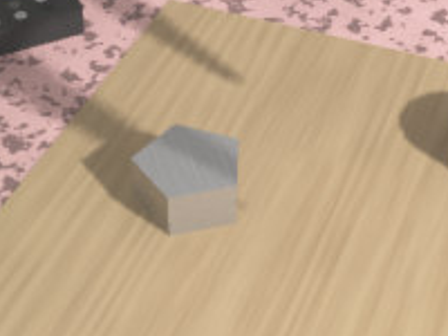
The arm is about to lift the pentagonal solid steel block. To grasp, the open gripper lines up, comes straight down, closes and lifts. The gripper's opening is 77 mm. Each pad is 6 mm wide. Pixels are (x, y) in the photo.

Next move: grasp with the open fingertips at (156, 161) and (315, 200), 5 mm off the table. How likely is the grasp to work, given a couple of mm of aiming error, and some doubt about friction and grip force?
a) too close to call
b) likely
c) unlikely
a
